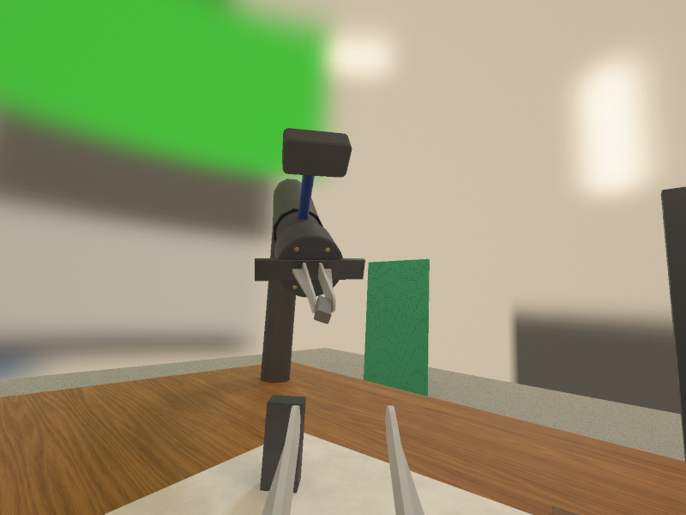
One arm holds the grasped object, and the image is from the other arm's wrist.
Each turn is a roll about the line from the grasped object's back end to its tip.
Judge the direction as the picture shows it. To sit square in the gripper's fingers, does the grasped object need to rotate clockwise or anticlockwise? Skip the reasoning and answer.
anticlockwise
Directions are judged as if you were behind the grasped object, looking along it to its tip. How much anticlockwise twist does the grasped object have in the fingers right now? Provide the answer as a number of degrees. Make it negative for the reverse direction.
17
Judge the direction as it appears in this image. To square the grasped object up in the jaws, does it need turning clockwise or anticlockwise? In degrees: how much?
anticlockwise, 17 deg
